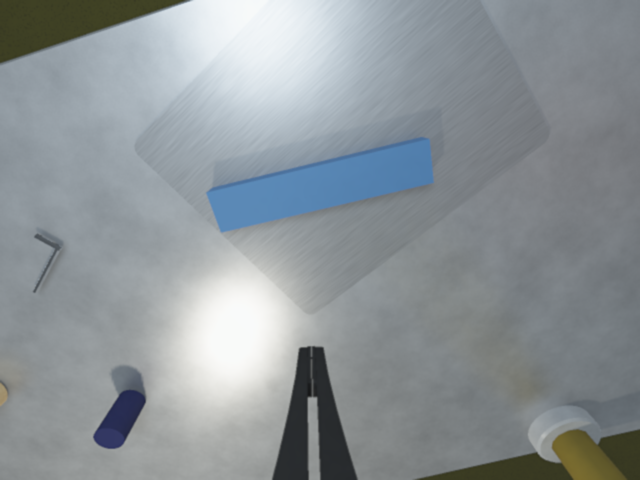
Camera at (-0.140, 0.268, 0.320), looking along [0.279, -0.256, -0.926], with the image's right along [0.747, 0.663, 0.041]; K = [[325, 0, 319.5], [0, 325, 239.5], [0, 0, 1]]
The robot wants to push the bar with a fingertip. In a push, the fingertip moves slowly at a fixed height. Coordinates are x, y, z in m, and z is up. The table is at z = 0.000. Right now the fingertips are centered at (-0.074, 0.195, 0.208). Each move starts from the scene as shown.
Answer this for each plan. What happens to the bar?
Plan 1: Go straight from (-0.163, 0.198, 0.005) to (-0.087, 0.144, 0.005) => It slides, and turns counterclockwise by about 30° (seen from above).
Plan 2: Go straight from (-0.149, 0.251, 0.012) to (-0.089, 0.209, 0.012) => It slides, and turns counterclockwise by about 15° (seen from above).
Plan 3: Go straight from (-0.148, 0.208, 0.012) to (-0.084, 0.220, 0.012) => It slides, and turns counterclockwise by about 10° (seen from above).
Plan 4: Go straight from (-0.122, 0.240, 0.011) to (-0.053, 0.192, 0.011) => It slides, and turns counterclockwise by about 35° (seen from above).
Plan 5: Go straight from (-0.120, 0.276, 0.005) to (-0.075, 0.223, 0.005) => It slides, and turns clockwise by about 15° (seen from above).
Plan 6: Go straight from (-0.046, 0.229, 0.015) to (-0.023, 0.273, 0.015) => It slides along with almost no turn.
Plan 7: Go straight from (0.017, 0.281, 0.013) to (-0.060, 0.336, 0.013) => It slides, and turns counterclockwise by about 25° (seen from above).
